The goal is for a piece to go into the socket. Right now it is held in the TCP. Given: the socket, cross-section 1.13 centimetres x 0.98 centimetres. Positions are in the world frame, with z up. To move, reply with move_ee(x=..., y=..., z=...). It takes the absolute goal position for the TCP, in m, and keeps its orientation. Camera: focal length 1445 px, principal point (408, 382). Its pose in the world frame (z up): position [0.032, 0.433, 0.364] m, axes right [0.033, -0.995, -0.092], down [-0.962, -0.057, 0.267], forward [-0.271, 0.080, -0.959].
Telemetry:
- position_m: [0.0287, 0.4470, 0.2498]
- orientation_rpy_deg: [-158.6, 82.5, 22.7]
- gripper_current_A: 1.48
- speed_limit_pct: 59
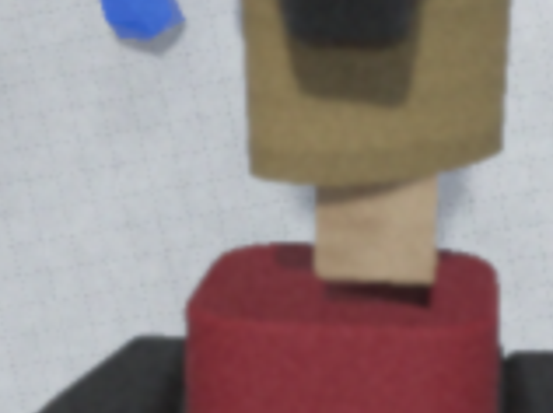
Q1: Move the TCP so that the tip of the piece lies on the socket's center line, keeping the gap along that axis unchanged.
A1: move_ee(x=0.0293, y=0.4462, z=0.2415)
